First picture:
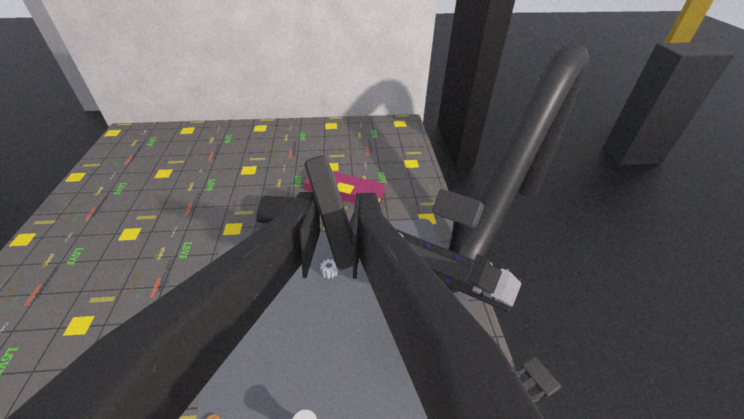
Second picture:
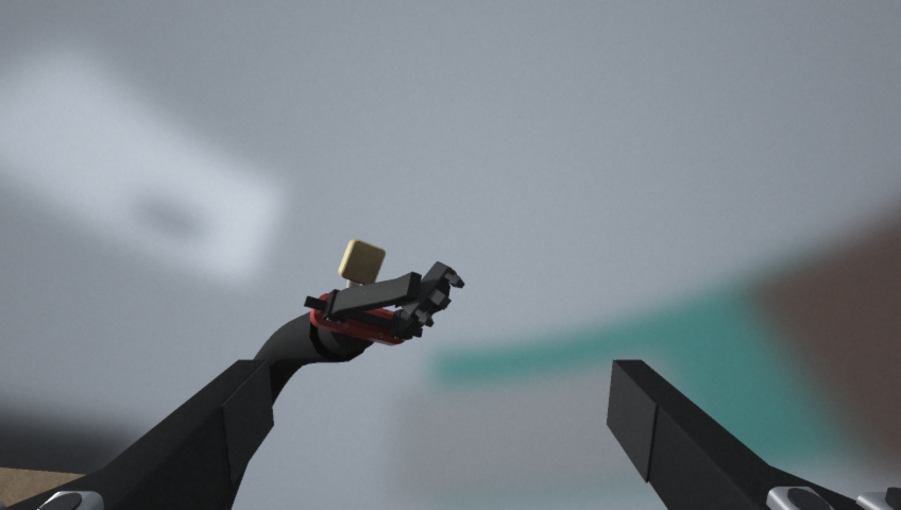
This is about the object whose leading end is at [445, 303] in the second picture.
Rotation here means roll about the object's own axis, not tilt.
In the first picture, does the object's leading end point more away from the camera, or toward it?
Away

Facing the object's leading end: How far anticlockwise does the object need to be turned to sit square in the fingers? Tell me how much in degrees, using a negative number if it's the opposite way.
18.7

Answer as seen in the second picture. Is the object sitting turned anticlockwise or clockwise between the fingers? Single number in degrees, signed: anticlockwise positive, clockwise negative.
-18.7

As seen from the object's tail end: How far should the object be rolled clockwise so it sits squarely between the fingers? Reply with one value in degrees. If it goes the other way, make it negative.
18.7

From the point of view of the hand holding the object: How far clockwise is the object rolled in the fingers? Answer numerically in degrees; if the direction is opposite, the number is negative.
-18.7
